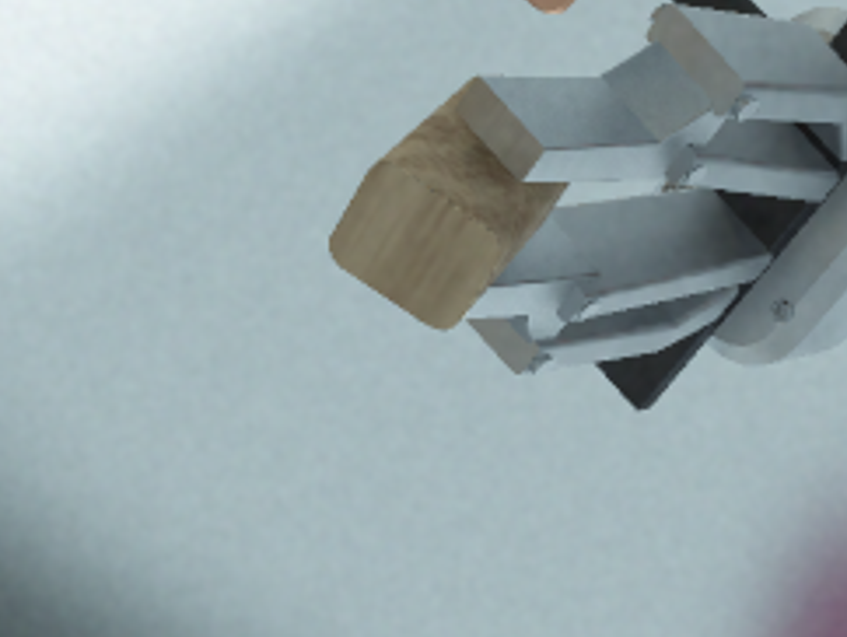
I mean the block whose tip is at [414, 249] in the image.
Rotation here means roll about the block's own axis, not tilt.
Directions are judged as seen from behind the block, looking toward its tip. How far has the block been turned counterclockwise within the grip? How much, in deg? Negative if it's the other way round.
-2
